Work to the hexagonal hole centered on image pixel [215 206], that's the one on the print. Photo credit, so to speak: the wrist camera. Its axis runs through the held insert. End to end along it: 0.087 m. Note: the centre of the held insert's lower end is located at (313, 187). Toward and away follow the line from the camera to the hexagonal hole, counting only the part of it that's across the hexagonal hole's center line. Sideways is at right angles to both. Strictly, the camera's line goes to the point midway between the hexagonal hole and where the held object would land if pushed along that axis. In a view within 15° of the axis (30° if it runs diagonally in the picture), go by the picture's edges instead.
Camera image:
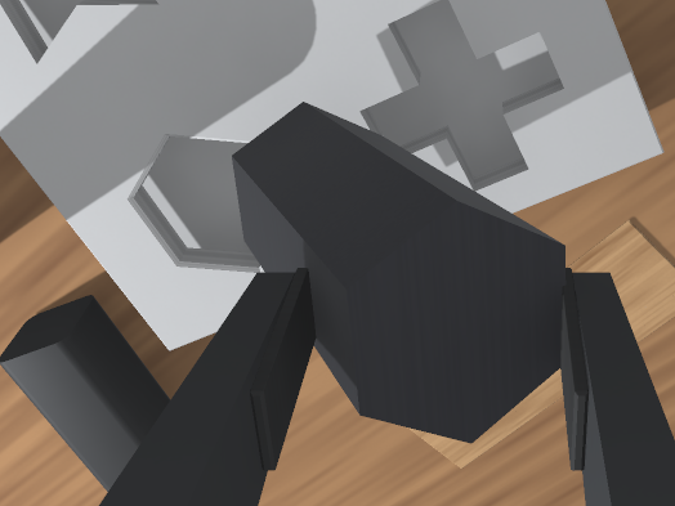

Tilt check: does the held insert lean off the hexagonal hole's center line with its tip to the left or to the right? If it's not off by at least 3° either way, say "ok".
Left
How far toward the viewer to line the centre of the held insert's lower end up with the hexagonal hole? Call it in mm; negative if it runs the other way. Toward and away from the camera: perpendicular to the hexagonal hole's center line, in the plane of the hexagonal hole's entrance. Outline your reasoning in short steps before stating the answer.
Tip at (313, 187), hexagonal hole at (215, 206)
Gap along the axis ≈ 15.0 mm
Pushed straight in, it lands at (323, 159)
Its miss has a component of 86.9 px toward the viewer
Scale that way ≈ 3.61 px/mm
Offset = 86.9 / 3.61 = 24.1 mm
Answer: -24.1
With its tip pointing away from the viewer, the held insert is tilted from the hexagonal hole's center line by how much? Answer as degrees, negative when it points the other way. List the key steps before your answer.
Tip at (313, 187)
50 mm back along its center line: (383, 252)
If it were straight, that would be at (269, 311)
The difference has a component of 82.3 px toward the viewer
At about 4.7 px/mm, that's 82.3 / 4.7 = 17.5 mm
Its back end leans asin(17.5 / 50) = 20° that way, so its tip points away from the viewer
Answer: 20
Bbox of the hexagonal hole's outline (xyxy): [136, 138, 292, 268]
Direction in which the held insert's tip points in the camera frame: [-0.42, -0.31, 0.85]
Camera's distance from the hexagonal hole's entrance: 23.9 cm
